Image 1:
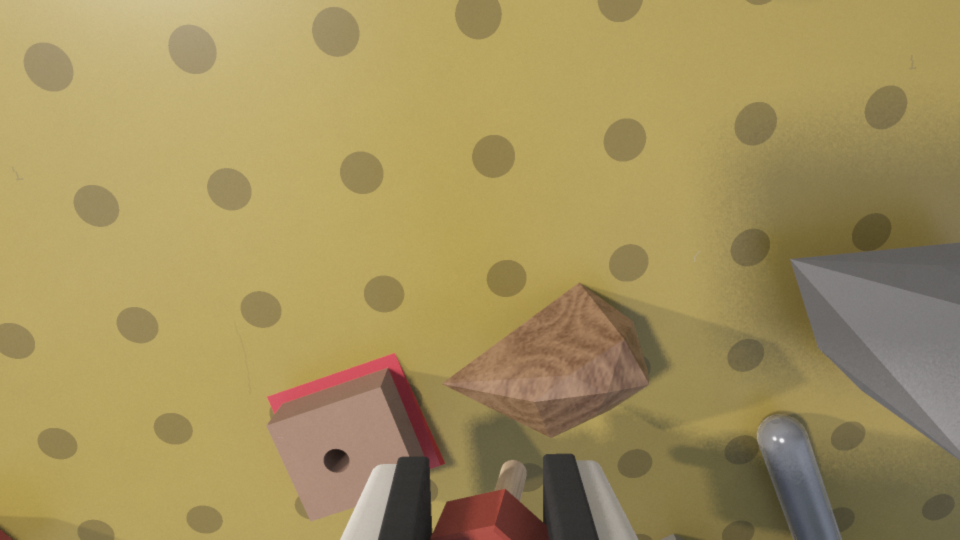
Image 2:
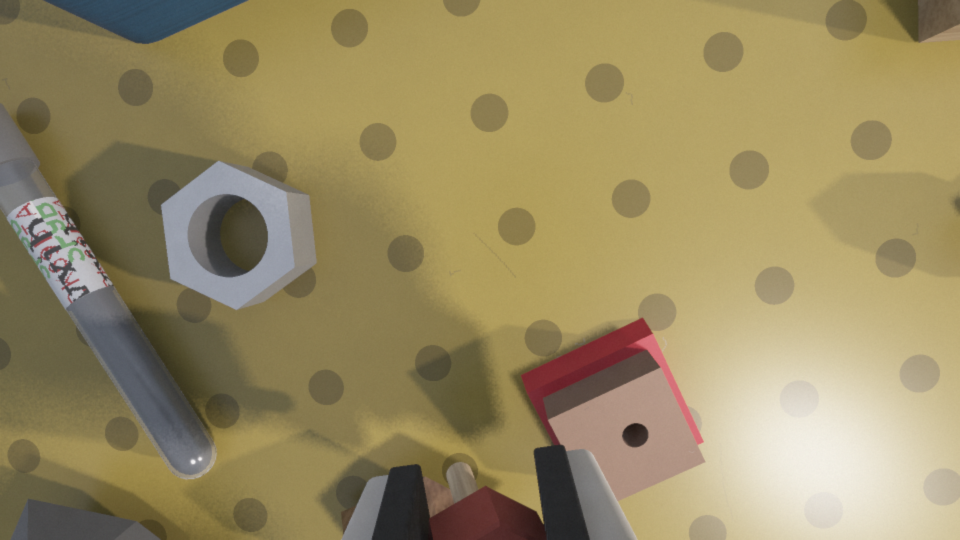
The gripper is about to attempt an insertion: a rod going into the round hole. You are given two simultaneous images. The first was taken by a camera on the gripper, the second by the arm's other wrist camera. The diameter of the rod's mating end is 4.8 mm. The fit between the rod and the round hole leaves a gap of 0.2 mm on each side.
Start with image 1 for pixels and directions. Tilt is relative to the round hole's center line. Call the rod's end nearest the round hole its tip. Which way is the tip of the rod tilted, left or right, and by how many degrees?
Right, 11 degrees
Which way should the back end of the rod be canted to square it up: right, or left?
It should be canted right.
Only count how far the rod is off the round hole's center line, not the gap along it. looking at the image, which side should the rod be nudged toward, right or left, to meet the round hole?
left
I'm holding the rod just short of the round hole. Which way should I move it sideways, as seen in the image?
Left.
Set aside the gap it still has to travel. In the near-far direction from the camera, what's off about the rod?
It's too near the camera.
